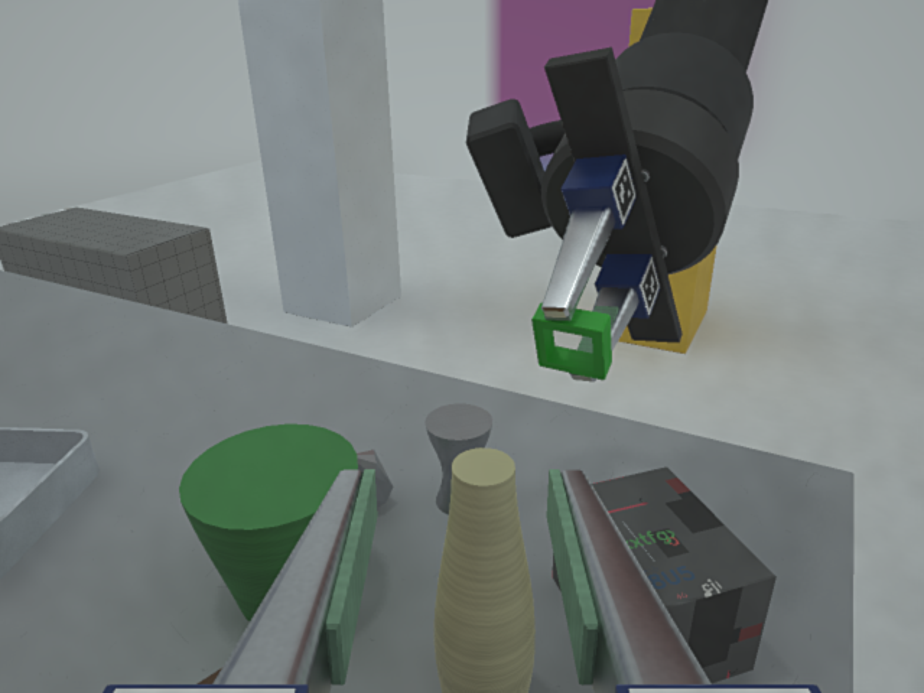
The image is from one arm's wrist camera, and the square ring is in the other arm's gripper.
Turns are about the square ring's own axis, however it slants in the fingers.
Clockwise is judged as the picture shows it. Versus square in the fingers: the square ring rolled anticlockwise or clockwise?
Clockwise
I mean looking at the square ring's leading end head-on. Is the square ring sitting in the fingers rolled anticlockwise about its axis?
No
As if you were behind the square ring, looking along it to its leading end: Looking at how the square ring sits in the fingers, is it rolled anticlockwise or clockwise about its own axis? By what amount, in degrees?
Anticlockwise, 11.3°
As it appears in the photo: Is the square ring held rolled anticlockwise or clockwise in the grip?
Clockwise
